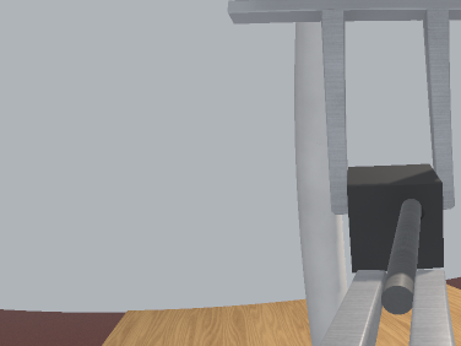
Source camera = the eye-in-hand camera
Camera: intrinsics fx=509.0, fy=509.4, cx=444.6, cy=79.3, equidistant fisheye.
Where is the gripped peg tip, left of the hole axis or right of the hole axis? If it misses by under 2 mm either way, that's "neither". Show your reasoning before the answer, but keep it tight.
Tip at (411, 208), hole at (414, 212)
Gap along the axis ≈ 0.7 mm
Pushed straight in, it lands at (411, 207)
Its miss has a component of 1.4 px left
Scale that way ≈ 2.77 px/mm
Offset = 1.4 / 2.77 = 0.5 mm
Answer: neither

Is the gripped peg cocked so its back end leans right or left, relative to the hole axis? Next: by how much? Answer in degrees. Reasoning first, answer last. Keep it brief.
Tip at (411, 208)
50 mm back along its center line: (403, 257)
If it were straight, that would be at (432, 262)
The difference has a component of 24.5 px left
At about 3.76 px/mm, that's 24.5 / 3.76 = 6.5 mm
Its back end leans asin(6.5 / 50) = 7° that way, so its tip points right
Answer: 7° left

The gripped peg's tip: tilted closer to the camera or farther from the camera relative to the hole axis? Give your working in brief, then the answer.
Tip at (411, 208)
50 mm back along its center line: (403, 257)
If it were straight, that would be at (432, 262)
The difference has a component of 13.2 px closer to the camera
At about 3.41 px/mm, that's 13.2 / 3.41 = 3.9 mm
Its back end leans asin(3.9 / 50) = 4° that way, so its tip points farther from the camera
Answer: farther

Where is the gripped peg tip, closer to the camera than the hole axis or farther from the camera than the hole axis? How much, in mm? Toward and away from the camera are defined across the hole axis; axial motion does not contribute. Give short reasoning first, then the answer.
Tip at (411, 208), hole at (414, 212)
Gap along the axis ≈ 0.7 mm
Pushed straight in, it lands at (411, 207)
Its miss has a component of 5.4 px closer to the camera
Scale that way ≈ 2.61 px/mm
Offset = 5.4 / 2.61 = 2.1 mm
Answer: 2.1 mm closer

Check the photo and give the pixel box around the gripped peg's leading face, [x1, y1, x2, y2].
[401, 198, 421, 217]

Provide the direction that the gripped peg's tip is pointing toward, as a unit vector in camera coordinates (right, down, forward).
[-0.02, -0.02, 1.00]

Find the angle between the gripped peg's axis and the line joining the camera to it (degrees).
16

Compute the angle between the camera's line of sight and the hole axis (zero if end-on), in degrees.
19

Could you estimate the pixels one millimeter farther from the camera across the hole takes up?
2.6

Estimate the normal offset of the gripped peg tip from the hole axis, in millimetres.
2.1
